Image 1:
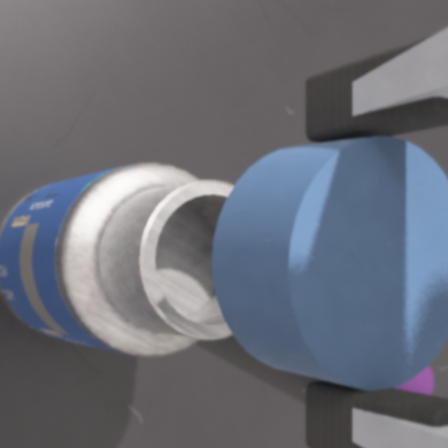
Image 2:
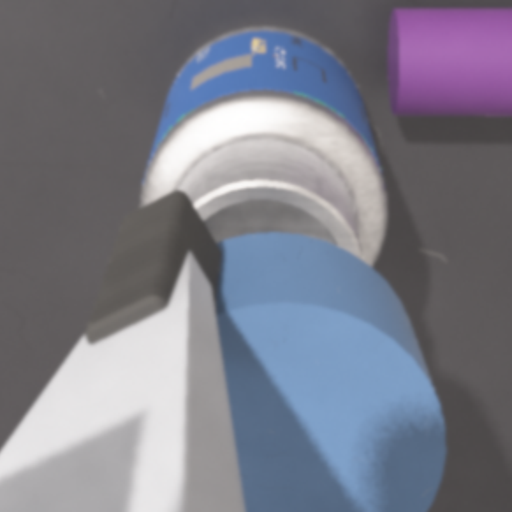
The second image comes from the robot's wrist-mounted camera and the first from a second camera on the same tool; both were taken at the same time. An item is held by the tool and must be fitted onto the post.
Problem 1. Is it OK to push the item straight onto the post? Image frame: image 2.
Not yet. Tilt the item's back end 3.3° left, pivoting on its leading end. Shift the item 1 mm left and 1 mm to the far side. Then slide it straight on.
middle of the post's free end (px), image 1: (215, 259)
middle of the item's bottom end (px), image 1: (305, 259)
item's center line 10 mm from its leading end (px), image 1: (348, 261)
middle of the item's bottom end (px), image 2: (270, 365)
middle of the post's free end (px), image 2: (262, 277)
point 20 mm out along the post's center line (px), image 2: (261, 346)
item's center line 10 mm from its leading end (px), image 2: (276, 410)
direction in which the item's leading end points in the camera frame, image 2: [0.00, -0.26, 0.97]
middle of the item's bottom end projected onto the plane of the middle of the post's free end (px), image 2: (270, 273)
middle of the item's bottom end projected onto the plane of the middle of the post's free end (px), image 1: (221, 259)
